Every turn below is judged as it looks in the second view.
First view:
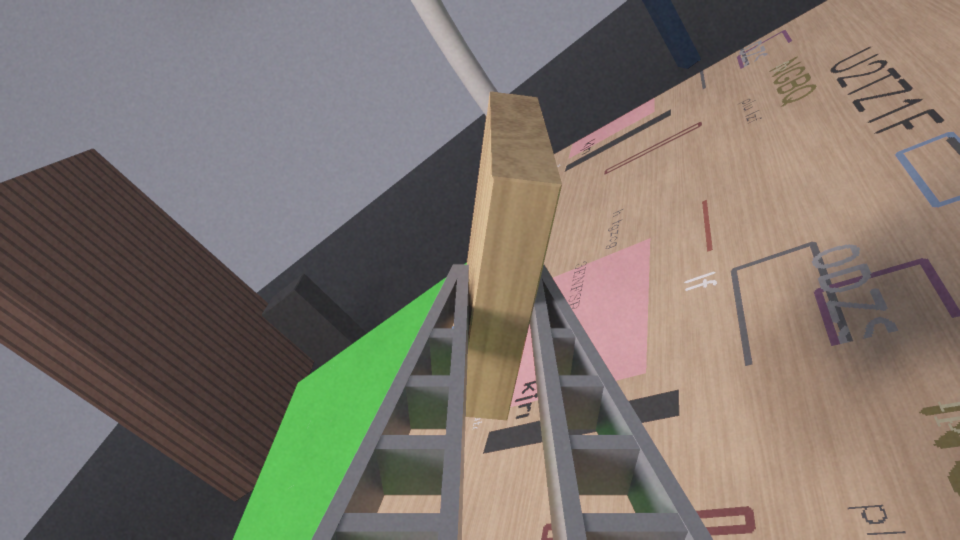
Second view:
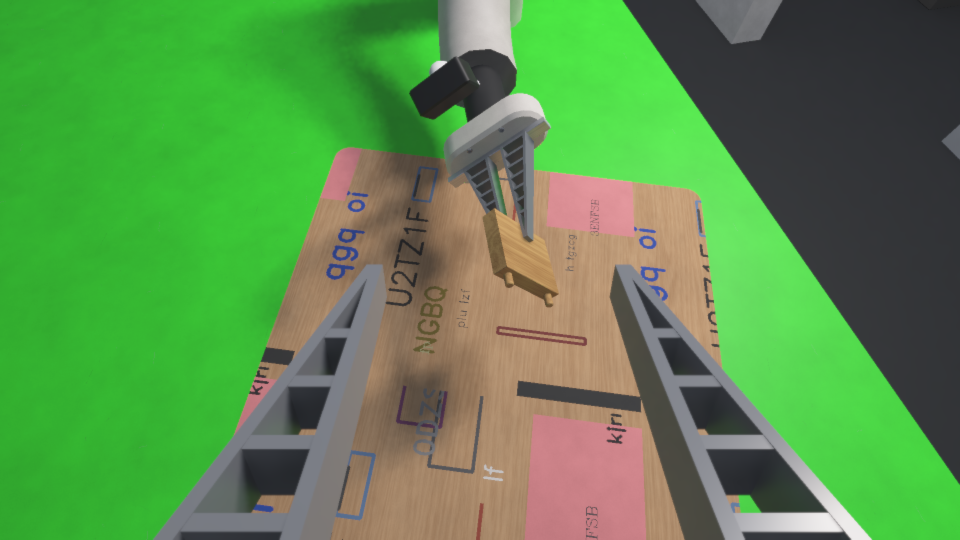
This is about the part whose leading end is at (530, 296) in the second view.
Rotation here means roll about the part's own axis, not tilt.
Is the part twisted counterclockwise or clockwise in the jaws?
Counterclockwise

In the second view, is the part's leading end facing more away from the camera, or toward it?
Toward

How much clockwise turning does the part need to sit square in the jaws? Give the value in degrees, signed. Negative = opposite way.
7
